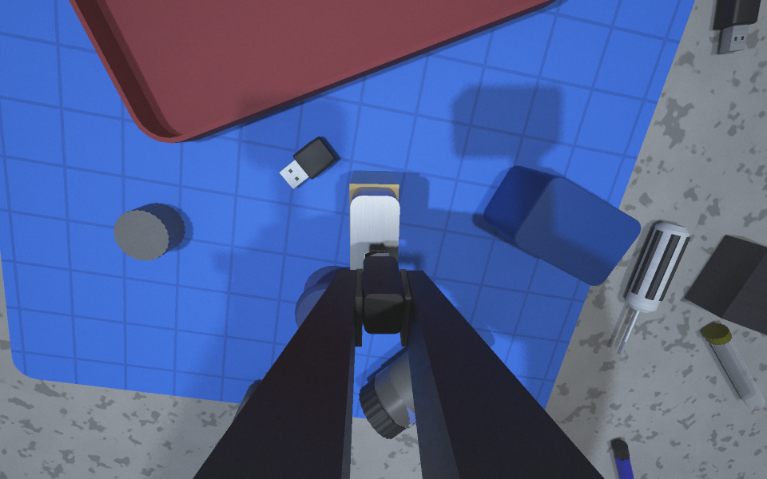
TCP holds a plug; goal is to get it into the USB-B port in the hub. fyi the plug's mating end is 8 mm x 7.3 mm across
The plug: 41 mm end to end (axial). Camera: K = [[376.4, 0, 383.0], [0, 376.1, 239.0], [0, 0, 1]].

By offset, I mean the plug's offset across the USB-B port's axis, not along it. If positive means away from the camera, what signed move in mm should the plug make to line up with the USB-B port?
+2.1 mm
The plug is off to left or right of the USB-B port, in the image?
Right
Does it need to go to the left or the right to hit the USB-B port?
left
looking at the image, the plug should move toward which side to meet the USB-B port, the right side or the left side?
the left side
